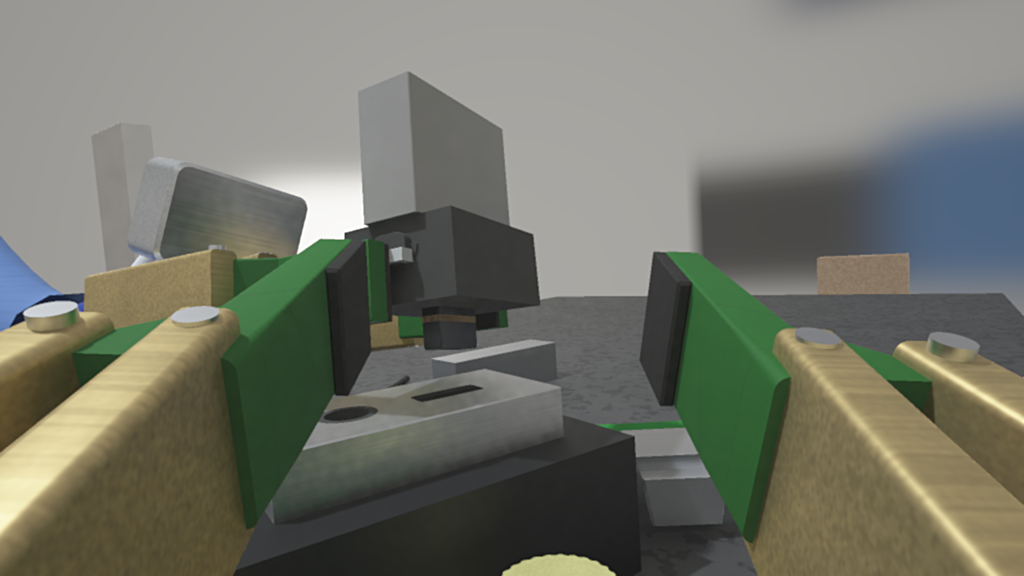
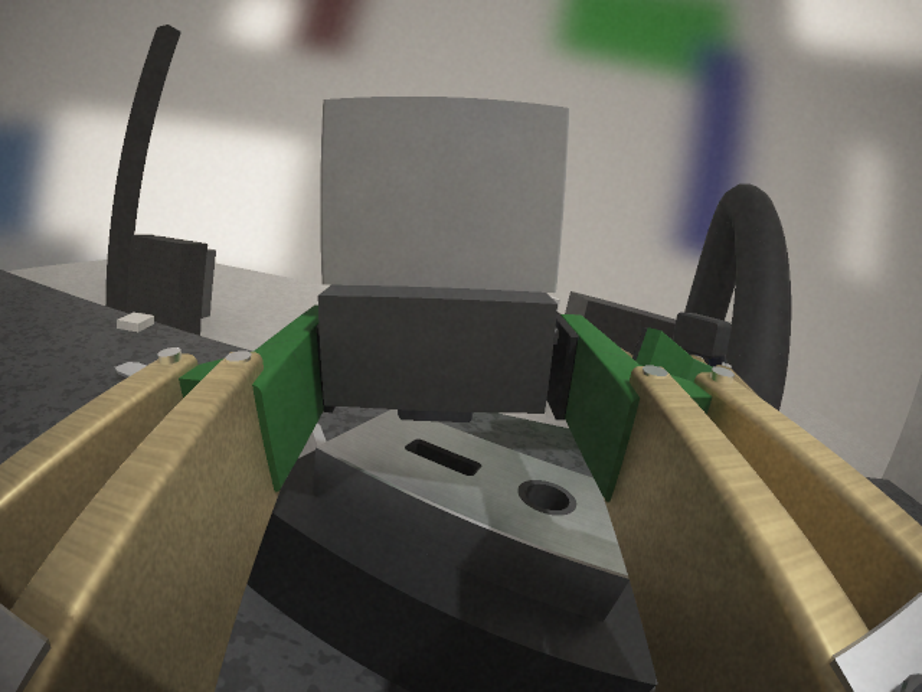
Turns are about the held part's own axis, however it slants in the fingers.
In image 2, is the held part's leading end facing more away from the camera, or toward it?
Away
